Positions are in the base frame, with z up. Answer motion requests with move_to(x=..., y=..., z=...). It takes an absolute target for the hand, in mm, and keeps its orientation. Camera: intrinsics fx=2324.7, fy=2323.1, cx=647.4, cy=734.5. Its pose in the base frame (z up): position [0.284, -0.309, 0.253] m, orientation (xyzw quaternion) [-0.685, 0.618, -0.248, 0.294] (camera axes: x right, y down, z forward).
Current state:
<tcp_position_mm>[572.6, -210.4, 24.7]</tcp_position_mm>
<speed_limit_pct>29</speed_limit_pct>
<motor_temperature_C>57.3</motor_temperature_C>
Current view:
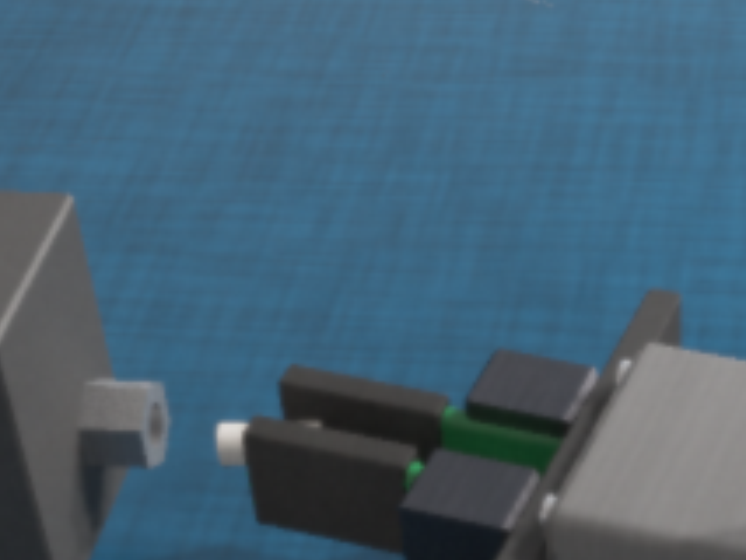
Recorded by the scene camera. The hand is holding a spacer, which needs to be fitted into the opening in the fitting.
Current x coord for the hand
572.6 mm
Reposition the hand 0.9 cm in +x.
move_to(x=581.6, y=-210.4, z=24.7)
